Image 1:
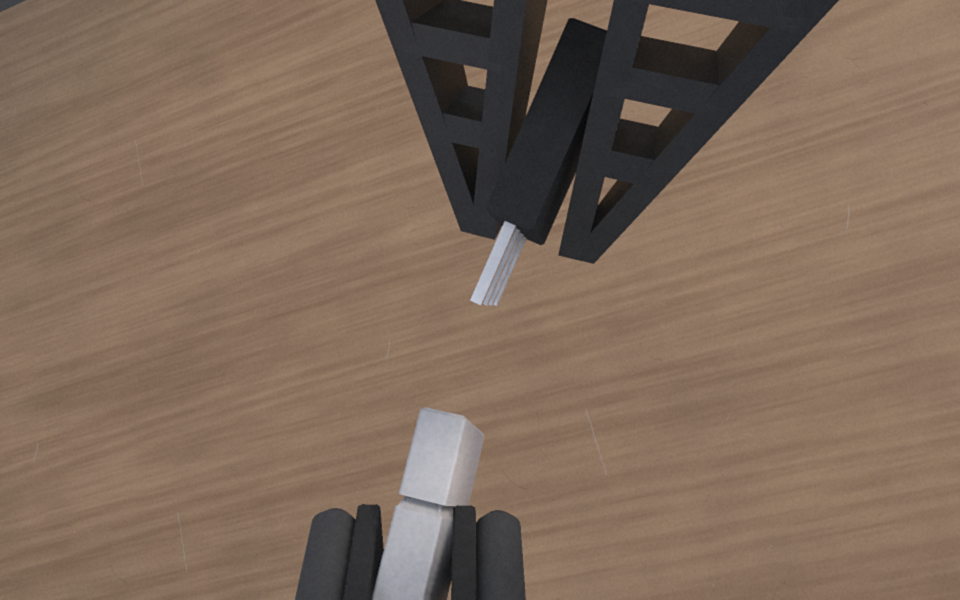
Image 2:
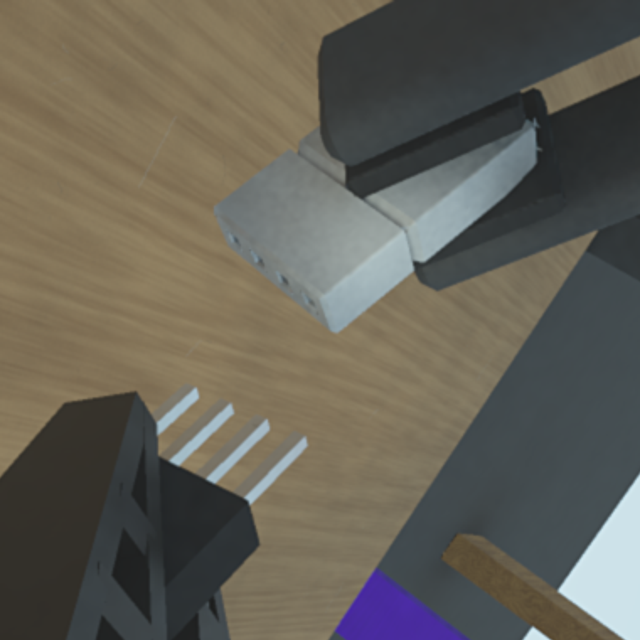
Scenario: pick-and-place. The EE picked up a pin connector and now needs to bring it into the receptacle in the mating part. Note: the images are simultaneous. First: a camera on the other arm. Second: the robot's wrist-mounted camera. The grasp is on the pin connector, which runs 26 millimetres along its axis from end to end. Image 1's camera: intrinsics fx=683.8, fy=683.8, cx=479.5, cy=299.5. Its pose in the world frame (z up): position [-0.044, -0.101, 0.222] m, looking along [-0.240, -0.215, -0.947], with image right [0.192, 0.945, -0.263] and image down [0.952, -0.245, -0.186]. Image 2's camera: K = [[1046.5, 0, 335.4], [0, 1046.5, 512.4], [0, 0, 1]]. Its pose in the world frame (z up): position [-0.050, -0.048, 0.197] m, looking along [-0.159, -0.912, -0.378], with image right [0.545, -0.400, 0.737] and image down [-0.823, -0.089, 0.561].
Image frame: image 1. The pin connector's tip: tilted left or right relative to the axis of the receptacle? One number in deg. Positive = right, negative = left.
-10
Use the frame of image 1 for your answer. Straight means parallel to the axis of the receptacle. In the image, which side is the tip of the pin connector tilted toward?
Left
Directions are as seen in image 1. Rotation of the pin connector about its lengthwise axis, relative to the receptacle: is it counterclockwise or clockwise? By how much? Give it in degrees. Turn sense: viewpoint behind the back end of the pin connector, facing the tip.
counterclockwise, 4 degrees
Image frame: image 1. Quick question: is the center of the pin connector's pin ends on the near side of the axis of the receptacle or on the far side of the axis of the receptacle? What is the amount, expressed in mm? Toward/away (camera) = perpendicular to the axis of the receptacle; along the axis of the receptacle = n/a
near side, 11.7 mm
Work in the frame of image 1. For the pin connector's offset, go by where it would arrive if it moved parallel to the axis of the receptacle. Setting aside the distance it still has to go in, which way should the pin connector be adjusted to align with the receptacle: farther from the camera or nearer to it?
Farther
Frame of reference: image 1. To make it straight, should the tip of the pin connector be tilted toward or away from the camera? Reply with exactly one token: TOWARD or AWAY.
TOWARD
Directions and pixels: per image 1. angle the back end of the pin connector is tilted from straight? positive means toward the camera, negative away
+18°
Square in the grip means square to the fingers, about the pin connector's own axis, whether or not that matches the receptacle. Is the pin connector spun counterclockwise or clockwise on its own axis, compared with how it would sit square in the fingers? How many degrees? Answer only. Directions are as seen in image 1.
clockwise, 1 degree
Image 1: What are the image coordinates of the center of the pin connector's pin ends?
[485, 303]
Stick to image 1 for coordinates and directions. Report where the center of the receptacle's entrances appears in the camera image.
[456, 420]
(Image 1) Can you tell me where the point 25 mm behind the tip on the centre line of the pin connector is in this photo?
[589, 65]
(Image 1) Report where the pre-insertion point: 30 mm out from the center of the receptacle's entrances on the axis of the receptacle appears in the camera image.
[514, 178]
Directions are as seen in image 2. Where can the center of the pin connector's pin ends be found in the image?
[244, 413]
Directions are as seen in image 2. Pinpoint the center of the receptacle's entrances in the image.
[271, 271]
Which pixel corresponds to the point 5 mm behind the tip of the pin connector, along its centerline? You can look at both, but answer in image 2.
[200, 455]
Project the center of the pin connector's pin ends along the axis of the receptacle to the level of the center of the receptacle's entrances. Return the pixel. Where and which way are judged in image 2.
[352, 325]
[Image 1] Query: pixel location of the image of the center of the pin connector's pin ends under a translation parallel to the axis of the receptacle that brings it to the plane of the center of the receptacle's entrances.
[459, 410]
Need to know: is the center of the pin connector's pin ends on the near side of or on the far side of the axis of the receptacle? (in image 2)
near side
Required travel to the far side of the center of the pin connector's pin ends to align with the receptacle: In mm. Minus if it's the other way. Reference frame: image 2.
+9.2
